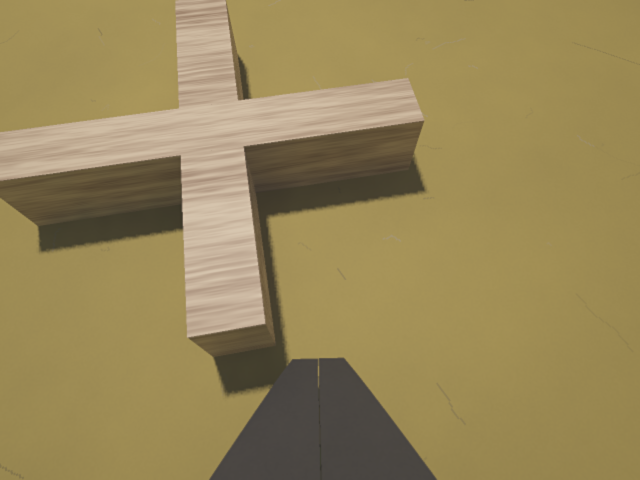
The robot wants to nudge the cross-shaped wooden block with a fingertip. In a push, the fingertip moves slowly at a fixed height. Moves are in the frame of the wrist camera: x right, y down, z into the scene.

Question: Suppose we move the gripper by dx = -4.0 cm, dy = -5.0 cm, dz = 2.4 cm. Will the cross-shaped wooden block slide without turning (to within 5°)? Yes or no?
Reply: No

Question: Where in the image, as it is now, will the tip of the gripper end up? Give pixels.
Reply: (197, 196)

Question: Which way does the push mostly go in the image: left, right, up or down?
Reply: up

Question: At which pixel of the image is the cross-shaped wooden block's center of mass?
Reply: (219, 153)
